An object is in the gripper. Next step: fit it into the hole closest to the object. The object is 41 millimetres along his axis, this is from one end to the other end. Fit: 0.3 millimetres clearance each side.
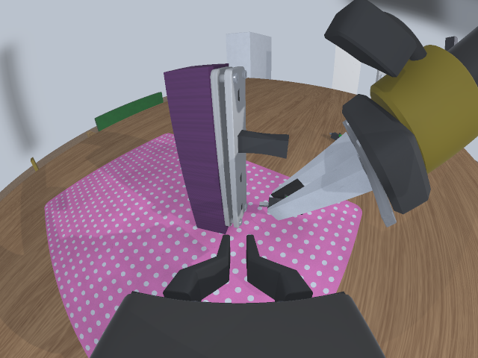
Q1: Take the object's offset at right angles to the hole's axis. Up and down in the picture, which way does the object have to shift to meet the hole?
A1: Down
